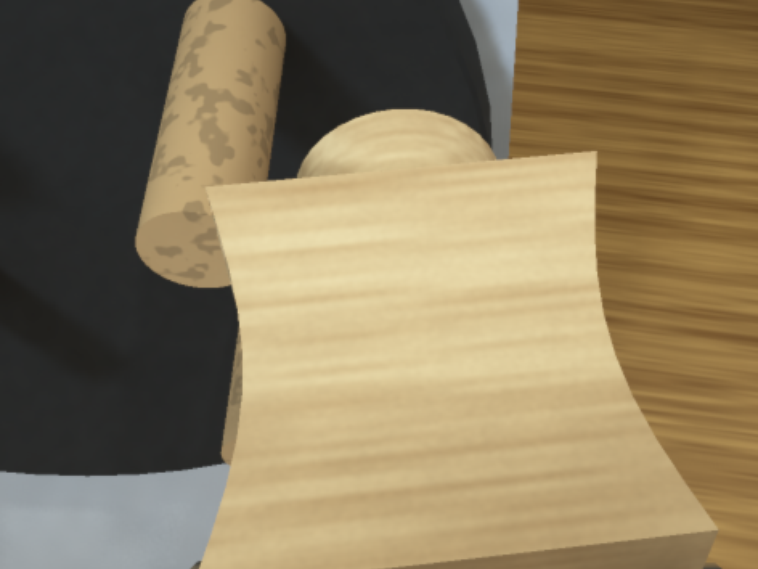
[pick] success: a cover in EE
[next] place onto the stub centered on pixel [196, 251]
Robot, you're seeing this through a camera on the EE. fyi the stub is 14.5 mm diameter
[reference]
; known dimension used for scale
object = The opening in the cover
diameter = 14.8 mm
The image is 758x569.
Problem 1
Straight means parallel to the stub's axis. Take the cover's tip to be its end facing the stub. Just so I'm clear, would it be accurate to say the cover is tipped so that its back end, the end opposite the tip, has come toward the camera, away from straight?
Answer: Yes
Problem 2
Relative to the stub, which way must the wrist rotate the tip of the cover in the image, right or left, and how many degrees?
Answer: Right, 6 degrees
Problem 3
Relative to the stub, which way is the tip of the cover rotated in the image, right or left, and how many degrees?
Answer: Left, 6 degrees
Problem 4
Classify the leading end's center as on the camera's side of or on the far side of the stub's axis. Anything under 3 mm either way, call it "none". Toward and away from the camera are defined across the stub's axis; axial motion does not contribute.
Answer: Camera's side
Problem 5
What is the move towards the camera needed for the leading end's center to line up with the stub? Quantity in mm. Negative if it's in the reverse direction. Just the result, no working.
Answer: -17.4
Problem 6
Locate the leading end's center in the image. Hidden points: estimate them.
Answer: (398, 191)
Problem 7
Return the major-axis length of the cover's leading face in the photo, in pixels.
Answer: 206 px
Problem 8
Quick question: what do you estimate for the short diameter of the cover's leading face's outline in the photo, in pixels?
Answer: 155 px
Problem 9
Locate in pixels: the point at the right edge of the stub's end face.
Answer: (256, 259)
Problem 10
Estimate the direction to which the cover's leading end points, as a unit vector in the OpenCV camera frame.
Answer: [-0.12, -0.79, 0.60]
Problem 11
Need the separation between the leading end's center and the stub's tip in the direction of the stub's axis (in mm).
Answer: 1.8 mm
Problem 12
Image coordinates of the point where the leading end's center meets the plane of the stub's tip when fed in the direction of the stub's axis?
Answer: (399, 179)
